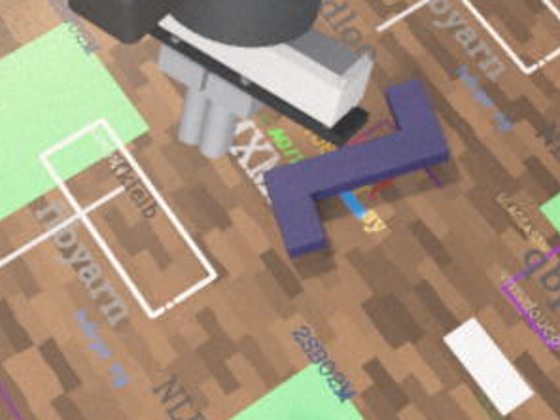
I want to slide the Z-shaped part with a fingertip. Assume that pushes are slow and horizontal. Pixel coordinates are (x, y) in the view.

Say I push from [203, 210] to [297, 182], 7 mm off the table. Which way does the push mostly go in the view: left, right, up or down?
right

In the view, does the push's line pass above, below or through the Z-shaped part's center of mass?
Through it

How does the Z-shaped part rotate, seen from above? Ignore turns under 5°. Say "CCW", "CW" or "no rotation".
no rotation
